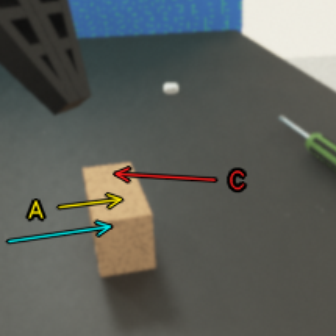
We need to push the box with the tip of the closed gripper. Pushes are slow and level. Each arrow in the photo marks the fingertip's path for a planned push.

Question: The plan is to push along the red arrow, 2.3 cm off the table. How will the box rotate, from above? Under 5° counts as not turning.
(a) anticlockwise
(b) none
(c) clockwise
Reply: a

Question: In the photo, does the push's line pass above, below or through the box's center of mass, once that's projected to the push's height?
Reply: Above it

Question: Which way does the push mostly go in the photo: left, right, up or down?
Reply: left

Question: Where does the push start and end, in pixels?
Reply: From (215, 179) to (116, 173)
